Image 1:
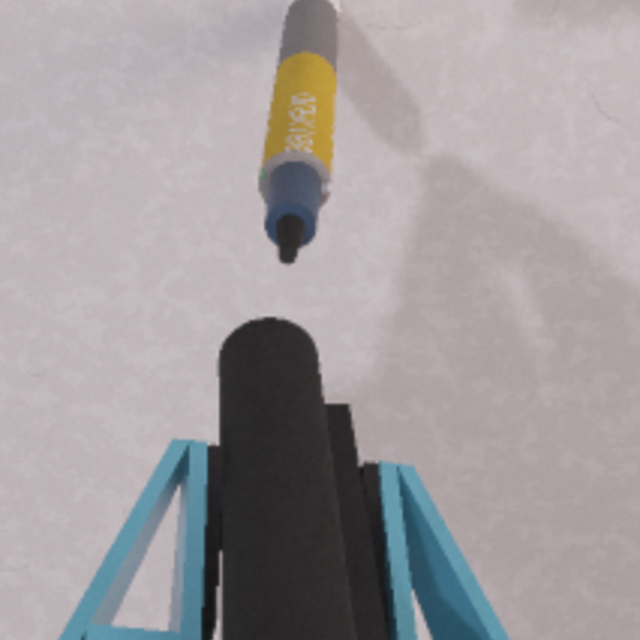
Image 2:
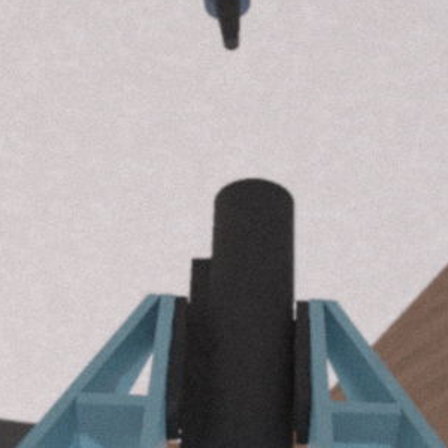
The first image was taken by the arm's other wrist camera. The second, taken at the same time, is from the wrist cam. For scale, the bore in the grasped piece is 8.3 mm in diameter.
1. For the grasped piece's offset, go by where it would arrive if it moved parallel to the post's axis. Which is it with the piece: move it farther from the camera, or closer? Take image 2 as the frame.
Move it closer to the camera, 2 mm.
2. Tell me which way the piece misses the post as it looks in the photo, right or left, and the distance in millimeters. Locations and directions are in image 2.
Right, 1 millimeter
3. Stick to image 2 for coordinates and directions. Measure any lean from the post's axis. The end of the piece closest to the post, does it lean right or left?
It leans right.
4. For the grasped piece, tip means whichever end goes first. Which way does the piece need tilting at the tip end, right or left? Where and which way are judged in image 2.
Left
